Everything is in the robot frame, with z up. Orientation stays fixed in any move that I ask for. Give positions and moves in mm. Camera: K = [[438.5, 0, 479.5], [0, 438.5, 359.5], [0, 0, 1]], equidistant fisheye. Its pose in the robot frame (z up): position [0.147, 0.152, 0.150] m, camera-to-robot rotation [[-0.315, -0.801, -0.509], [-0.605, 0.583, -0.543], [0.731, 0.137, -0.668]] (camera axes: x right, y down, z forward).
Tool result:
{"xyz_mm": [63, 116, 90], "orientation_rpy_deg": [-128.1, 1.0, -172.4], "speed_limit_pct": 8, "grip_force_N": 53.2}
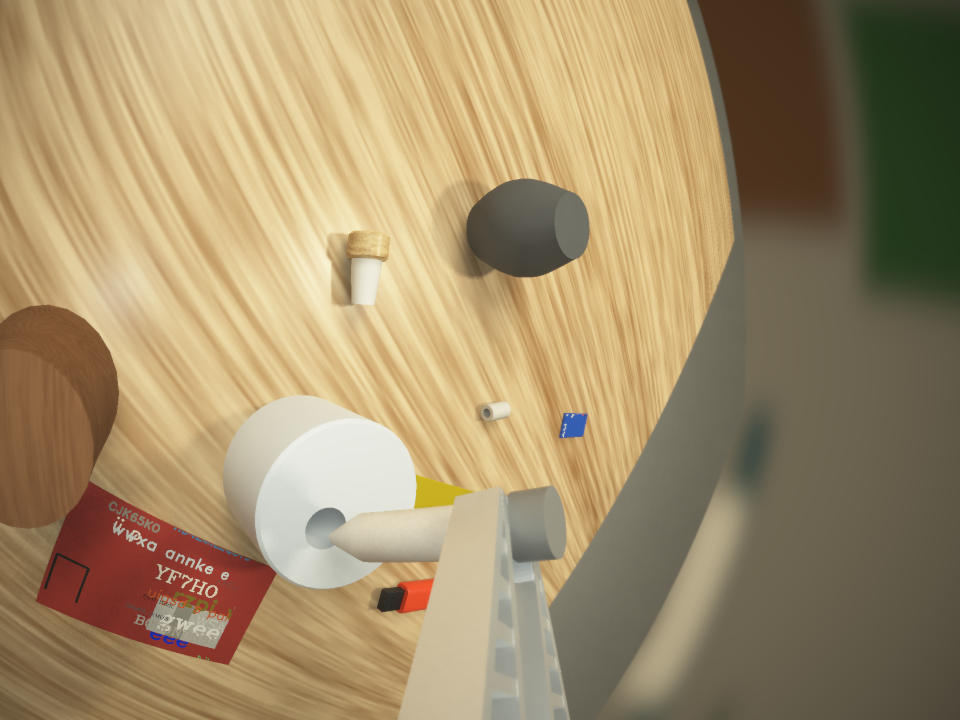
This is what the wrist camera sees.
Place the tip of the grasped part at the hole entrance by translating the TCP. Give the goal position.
[62, 115, 83]
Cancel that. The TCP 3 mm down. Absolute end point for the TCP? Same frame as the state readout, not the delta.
[63, 116, 87]
